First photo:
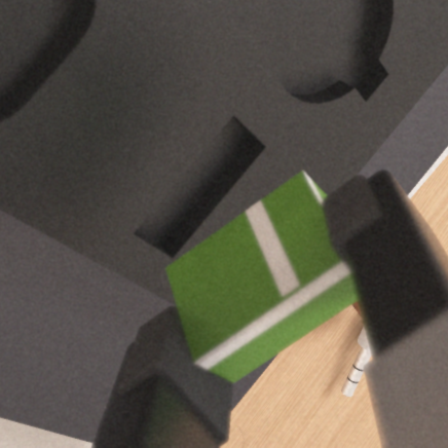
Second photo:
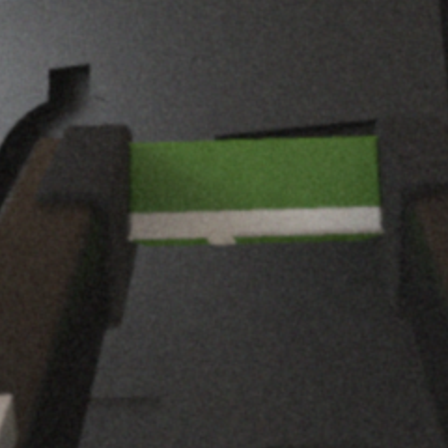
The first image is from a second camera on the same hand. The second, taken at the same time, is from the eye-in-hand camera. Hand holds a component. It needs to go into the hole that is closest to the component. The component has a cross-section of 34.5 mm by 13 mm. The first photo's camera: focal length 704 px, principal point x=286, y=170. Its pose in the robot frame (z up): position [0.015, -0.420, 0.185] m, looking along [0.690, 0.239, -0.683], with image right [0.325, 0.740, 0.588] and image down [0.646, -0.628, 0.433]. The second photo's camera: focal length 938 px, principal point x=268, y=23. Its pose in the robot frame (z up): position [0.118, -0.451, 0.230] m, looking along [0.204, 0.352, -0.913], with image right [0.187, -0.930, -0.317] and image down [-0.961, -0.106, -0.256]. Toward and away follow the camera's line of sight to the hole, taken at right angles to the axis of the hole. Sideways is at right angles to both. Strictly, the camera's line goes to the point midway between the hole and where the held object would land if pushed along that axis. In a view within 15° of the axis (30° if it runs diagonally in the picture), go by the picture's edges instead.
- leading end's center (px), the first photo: x=249, y=232
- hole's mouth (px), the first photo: x=202, y=188
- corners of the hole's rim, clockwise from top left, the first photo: x=233, y=115, x=266, y=146, x=172, y=258, x=133, y=233
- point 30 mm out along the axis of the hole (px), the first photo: x=272, y=251
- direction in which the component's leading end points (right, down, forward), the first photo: [-0.34, -0.65, 0.68]
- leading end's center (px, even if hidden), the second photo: x=255, y=201
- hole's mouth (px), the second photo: x=304, y=165
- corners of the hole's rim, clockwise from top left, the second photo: x=214, y=135, x=395, y=116, x=402, y=198, x=216, y=212
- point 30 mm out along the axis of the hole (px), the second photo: x=252, y=144
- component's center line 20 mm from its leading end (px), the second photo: x=255, y=189
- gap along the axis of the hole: 30 mm
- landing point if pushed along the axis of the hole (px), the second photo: x=306, y=214
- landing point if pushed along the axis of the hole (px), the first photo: x=179, y=170
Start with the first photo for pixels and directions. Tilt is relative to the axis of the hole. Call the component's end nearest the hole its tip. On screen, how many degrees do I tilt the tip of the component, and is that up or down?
19°, down
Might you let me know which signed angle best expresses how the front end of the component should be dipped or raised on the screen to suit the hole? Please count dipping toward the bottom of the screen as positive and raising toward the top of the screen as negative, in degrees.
+19°
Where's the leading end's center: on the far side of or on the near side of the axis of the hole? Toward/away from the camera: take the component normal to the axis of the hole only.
near side
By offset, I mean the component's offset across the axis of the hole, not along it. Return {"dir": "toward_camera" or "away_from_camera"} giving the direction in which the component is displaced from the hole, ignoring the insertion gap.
{"dir": "toward_camera"}
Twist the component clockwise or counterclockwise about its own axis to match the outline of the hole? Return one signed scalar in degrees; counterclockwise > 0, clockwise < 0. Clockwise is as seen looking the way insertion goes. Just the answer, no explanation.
+1
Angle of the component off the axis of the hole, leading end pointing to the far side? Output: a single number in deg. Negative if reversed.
0
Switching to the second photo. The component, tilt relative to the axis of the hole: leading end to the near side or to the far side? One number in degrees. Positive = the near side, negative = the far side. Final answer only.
-18
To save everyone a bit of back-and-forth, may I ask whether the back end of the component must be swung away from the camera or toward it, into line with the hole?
Away
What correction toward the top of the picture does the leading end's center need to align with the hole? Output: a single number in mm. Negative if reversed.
+9
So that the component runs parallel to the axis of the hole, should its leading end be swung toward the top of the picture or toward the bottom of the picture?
up
